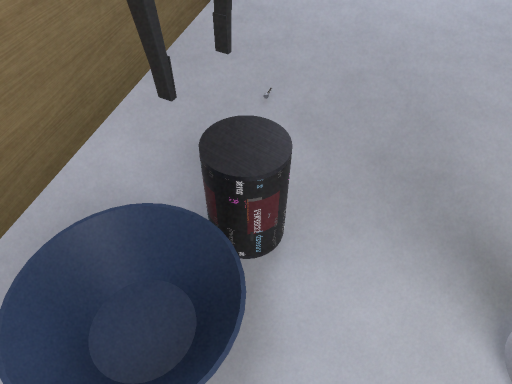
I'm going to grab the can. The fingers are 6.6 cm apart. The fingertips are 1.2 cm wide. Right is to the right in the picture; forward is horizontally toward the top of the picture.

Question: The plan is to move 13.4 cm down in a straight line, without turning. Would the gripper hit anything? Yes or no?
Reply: No
